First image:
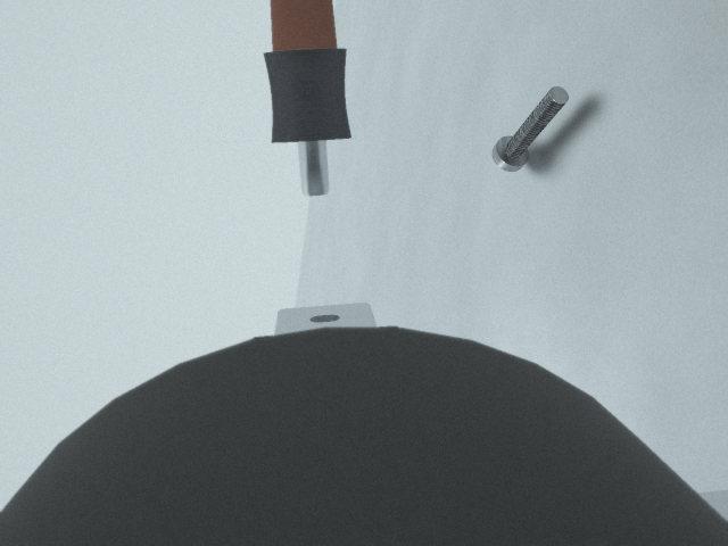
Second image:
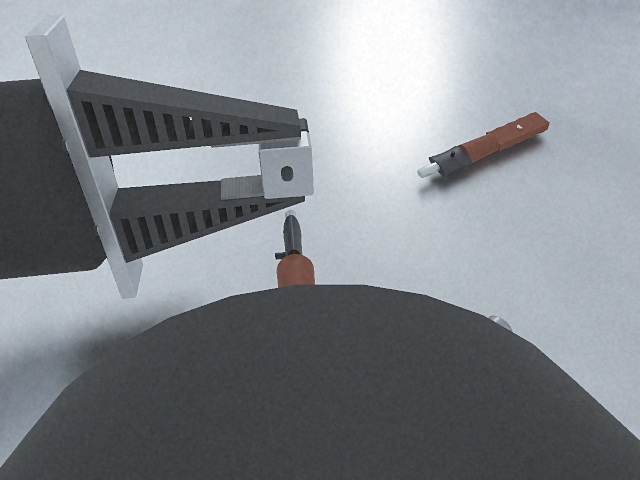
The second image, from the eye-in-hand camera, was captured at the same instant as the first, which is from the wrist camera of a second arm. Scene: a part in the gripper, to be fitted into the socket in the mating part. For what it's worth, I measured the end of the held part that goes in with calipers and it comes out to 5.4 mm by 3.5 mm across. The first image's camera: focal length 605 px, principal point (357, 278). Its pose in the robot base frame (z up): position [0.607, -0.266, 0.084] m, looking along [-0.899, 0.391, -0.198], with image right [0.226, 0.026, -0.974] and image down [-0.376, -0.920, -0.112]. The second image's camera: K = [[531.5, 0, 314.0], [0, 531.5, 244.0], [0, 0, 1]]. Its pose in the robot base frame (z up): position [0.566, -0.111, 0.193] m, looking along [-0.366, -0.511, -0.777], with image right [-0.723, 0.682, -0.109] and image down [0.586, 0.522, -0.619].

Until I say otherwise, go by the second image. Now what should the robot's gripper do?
It's lined up and straight, so slide it straight in.
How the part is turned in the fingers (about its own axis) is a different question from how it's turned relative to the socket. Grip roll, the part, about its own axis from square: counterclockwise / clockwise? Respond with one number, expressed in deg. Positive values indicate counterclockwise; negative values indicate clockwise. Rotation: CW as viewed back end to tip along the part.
0
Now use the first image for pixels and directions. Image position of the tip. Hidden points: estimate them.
(315, 194)
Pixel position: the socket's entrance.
(324, 318)
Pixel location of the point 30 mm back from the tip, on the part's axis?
(303, 28)
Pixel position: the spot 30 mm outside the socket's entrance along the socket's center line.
(313, 170)
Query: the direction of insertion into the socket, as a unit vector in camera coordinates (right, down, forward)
[0.06, 0.96, 0.27]
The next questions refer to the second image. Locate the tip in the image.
(290, 215)
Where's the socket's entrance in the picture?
(287, 173)
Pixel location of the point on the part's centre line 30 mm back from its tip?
(296, 280)
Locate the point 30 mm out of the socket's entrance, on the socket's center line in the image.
(291, 224)
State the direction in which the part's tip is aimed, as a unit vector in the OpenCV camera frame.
[-0.08, -0.62, 0.78]
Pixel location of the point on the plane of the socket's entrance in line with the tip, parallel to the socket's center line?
(287, 173)
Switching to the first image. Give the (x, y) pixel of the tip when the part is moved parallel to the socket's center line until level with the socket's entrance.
(324, 318)
